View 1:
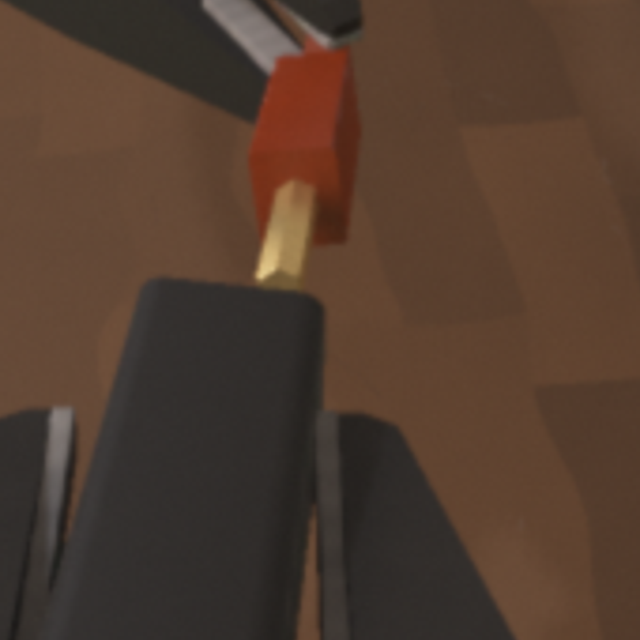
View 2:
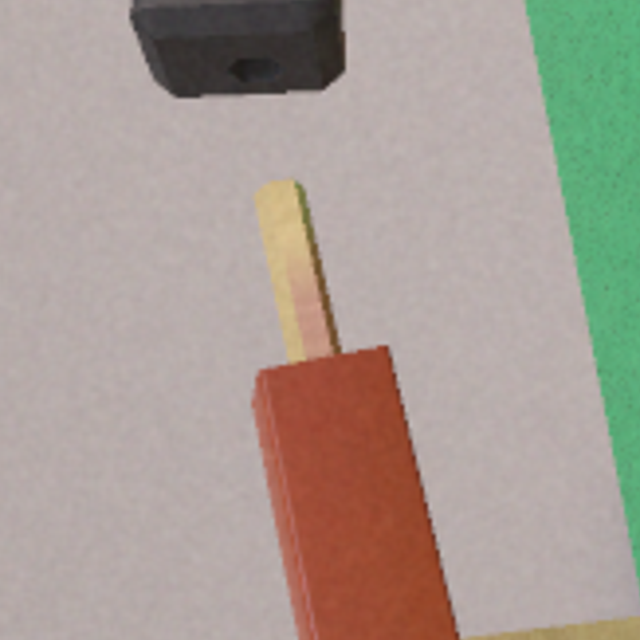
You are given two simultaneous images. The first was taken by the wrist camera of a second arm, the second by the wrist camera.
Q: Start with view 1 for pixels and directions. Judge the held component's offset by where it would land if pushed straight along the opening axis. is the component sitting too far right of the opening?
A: yes

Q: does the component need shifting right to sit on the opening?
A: no

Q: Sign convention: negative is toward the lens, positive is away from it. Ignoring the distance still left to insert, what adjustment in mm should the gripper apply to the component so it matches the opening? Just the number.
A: -1

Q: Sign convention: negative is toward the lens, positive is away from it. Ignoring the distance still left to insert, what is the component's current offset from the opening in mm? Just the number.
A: 1

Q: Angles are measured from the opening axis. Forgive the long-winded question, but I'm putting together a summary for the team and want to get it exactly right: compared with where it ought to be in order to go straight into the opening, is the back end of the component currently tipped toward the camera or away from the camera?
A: Away
